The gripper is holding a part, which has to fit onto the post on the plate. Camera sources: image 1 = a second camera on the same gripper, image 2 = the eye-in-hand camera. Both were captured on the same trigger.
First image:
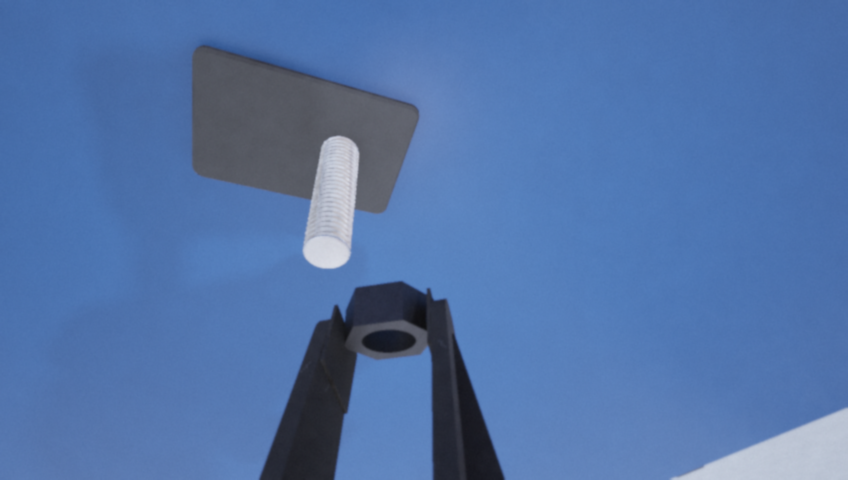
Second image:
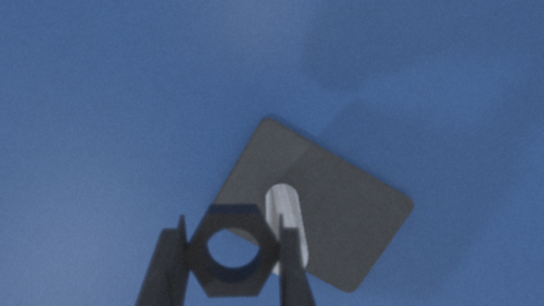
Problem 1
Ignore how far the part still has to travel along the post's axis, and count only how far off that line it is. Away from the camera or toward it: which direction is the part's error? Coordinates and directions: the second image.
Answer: Toward the camera.

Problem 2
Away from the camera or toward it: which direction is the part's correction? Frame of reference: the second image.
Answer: Away from the camera.

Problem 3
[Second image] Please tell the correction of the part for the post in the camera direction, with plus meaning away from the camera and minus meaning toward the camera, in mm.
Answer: +8.2 mm

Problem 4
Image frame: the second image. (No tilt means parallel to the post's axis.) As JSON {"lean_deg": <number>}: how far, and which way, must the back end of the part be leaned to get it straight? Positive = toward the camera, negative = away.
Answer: {"lean_deg": -9}

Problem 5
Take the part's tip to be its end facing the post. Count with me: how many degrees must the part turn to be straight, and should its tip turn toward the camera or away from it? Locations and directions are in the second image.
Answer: 9 degrees, toward the camera.

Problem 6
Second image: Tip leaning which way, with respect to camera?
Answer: Away from the camera.

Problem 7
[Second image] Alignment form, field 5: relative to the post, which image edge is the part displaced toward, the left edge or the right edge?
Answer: Left edge

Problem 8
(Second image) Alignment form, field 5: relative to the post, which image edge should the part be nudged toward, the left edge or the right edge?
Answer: Right edge

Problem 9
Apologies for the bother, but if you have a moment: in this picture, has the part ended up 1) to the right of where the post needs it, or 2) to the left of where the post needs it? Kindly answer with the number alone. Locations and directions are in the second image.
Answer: 2

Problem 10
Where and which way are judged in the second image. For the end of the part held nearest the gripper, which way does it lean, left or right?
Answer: right

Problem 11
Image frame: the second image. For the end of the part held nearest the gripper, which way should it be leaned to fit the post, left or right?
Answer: left
